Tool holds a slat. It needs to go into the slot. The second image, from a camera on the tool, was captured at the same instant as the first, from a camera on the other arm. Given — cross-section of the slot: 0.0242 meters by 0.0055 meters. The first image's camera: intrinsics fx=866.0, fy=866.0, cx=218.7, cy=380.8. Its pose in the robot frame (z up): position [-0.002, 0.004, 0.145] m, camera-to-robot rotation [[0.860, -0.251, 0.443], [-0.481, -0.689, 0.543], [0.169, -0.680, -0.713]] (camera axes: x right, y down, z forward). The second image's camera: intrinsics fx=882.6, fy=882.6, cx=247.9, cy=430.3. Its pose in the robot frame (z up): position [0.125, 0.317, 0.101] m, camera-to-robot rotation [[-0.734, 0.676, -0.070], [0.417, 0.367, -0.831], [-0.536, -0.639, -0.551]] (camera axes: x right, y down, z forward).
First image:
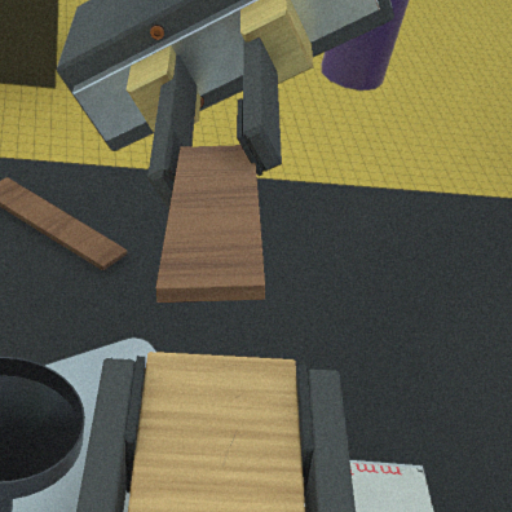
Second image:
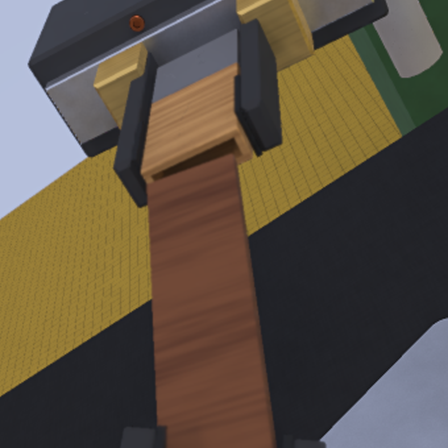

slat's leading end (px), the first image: (210, 294)
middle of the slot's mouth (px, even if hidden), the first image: (220, 372)
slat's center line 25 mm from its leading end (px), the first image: (212, 246)
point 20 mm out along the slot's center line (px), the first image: (222, 309)
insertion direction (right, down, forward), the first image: [-0.02, 0.68, -0.73]
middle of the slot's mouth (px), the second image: (196, 165)
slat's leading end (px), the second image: (191, 173)
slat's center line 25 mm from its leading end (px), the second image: (198, 246)
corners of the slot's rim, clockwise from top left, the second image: (150, 175), (233, 137), (243, 155), (160, 192)
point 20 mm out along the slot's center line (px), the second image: (193, 205)
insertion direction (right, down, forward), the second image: [-0.01, -0.70, 0.72]
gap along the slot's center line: 16.9 mm
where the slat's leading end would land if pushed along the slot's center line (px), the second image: (194, 141)
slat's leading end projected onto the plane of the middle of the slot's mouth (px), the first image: (208, 348)

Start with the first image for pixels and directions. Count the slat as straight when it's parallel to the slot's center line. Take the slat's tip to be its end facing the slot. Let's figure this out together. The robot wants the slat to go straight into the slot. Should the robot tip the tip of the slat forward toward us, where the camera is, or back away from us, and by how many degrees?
Back away from us, 11.6 degrees.

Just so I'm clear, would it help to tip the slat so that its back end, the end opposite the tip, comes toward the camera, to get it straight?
Yes

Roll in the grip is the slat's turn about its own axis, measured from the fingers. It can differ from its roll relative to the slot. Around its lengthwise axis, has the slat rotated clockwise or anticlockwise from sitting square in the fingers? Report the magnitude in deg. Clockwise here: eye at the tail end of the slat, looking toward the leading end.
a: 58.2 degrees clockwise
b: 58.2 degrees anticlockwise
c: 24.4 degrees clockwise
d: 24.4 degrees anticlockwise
d

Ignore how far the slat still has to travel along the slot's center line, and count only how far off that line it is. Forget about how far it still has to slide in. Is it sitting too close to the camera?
Yes

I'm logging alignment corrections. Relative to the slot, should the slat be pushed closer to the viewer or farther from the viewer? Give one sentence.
It should be pushed farther from the viewer.

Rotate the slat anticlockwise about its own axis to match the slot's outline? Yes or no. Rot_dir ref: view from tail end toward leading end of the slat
yes

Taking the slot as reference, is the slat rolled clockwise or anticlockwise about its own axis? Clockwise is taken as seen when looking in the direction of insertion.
clockwise

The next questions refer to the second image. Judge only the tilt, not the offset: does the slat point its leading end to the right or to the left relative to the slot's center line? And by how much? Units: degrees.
6.0 degrees left

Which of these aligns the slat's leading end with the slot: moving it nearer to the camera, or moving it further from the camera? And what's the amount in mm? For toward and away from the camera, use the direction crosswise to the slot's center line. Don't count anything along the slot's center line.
6.7 mm further

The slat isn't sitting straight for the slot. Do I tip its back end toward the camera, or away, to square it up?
Toward

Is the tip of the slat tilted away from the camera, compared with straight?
No
